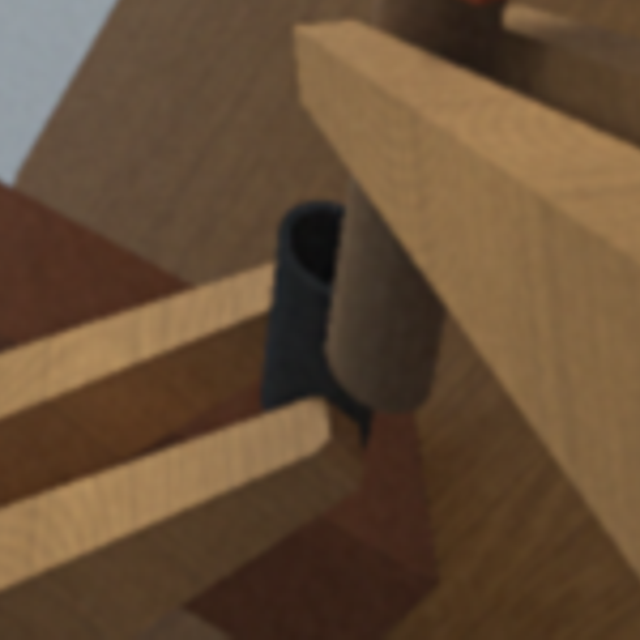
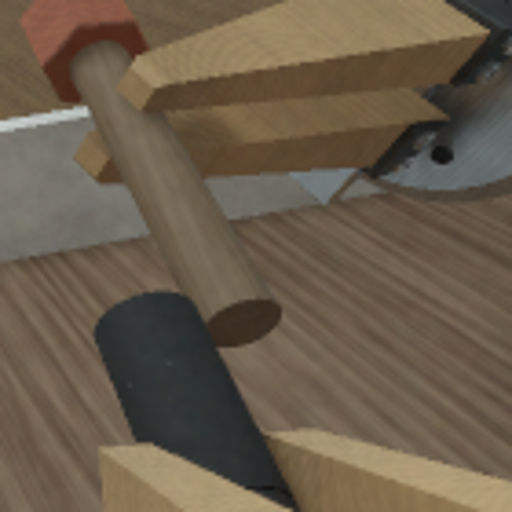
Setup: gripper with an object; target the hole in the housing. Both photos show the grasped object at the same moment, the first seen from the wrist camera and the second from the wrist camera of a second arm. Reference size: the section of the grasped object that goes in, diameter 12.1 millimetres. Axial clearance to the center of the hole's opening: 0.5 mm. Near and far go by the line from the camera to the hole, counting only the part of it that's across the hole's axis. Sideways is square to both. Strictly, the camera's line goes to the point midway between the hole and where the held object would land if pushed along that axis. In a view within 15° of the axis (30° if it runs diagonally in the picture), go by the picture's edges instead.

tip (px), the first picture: [378, 363]
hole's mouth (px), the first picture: [337, 248]
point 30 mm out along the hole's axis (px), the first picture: [360, 81]
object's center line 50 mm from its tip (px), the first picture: [430, 50]
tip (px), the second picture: [242, 323]
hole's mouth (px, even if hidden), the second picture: [144, 324]
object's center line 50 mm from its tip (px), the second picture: [126, 114]
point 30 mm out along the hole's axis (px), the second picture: [81, 184]
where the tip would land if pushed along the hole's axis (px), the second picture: [243, 326]
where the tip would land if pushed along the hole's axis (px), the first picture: [378, 366]
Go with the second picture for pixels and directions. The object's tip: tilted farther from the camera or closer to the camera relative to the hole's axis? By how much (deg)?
0°
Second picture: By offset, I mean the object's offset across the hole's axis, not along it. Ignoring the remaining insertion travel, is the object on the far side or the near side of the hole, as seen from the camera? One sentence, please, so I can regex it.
It is on the far side.
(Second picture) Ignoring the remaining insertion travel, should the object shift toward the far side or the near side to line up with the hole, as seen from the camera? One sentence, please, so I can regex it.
It should shift toward the near side.
